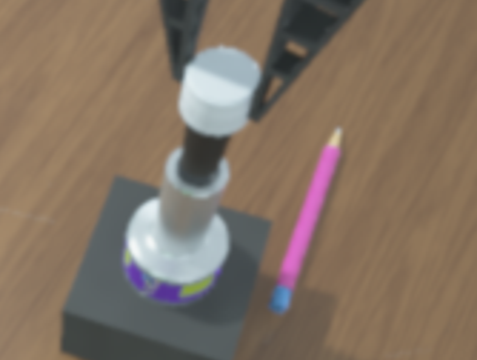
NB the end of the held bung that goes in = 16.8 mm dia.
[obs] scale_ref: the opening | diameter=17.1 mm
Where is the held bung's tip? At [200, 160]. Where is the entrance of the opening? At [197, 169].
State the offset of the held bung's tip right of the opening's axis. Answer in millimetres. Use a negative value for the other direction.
0.0
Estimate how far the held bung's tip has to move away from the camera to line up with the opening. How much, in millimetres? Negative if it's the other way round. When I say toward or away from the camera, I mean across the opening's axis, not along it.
0.1
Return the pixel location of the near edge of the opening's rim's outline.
[192, 187]
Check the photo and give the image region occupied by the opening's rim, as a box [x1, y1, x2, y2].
[175, 150, 220, 188]
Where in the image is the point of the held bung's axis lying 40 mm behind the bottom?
[222, 82]
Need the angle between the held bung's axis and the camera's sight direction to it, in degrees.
38°
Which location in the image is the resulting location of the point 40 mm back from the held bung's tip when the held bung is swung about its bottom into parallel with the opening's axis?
[222, 82]
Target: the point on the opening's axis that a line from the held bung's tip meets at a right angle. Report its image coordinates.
[200, 160]
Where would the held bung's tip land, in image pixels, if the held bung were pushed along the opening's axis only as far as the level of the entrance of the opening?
[197, 169]
